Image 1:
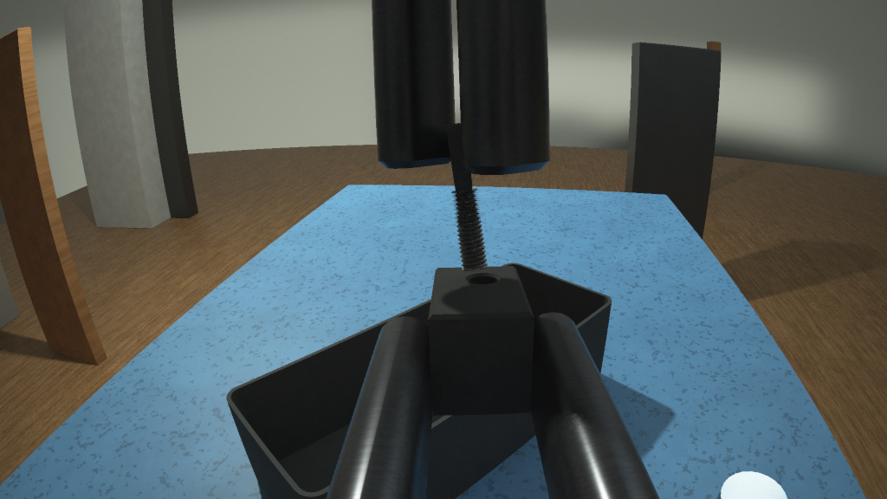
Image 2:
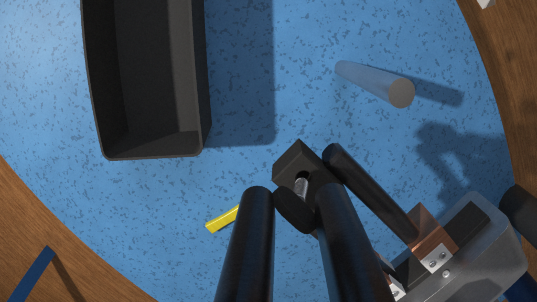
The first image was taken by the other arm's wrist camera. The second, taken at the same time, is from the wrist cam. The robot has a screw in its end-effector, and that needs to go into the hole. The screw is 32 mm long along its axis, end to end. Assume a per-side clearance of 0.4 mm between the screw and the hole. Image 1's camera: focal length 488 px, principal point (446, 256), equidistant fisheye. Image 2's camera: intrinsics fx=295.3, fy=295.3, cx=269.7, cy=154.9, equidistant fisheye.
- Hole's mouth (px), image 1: (483, 278)
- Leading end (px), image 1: (474, 268)
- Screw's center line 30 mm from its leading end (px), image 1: (456, 133)
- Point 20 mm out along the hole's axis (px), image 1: (481, 189)
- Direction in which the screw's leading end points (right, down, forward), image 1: [0.14, 0.98, 0.15]
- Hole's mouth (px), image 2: (304, 178)
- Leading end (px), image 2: (301, 183)
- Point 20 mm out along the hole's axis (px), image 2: (307, 198)
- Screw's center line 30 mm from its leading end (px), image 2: (293, 216)
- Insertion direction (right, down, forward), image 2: [0.03, -0.31, 0.95]
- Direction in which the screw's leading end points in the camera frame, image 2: [0.20, -0.31, 0.93]
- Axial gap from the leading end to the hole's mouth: 2.4 mm
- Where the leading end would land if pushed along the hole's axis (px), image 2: (301, 181)
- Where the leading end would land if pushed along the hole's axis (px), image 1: (475, 278)
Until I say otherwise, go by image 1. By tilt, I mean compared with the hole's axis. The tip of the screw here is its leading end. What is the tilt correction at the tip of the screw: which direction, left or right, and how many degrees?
Left, 7°
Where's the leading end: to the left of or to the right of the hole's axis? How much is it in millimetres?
Left, 1.8 mm
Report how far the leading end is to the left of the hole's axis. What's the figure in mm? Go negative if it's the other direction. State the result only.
1.8
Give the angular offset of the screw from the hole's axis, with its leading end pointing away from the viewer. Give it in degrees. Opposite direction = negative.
-7
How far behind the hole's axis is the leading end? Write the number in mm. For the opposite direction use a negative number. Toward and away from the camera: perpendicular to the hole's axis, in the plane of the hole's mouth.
-0.3
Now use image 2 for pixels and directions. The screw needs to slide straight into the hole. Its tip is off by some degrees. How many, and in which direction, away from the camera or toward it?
2 degrees, away from the camera.
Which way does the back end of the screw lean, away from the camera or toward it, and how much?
Toward the camera, 2 degrees.
